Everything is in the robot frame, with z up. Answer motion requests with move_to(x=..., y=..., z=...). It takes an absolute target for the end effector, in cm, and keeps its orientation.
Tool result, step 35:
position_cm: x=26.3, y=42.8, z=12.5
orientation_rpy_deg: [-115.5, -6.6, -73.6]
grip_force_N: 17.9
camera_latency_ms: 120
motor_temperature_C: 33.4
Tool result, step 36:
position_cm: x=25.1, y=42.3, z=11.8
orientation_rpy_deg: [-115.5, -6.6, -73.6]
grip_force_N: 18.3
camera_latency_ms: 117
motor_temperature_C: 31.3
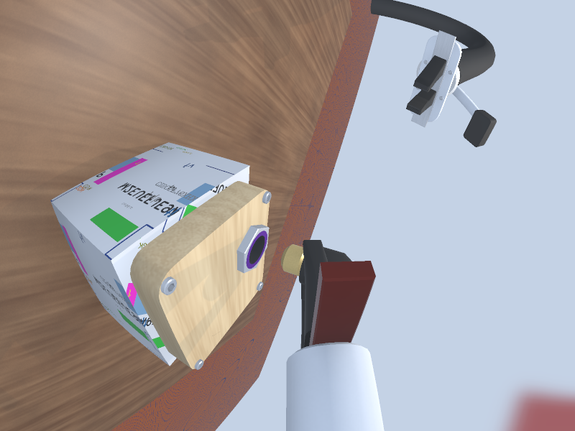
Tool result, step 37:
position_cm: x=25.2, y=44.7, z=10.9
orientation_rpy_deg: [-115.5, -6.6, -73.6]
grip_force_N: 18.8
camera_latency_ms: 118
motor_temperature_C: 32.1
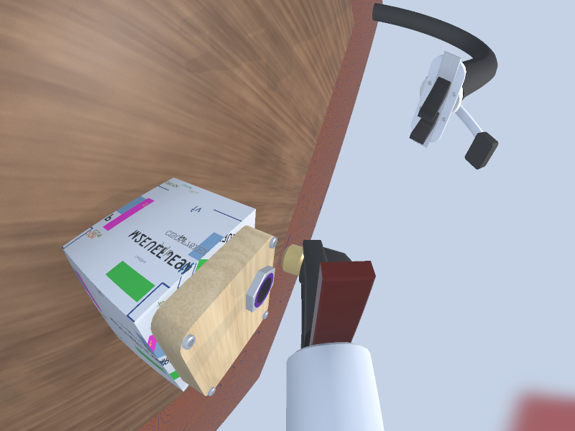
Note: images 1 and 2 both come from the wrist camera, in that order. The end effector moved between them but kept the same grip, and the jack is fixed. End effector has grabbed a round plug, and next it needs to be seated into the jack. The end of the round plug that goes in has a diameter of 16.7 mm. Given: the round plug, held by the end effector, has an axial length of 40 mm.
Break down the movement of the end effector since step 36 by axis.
x=0.1, y=2.4, z=-0.9
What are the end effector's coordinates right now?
x=25.2, y=44.7, z=10.9
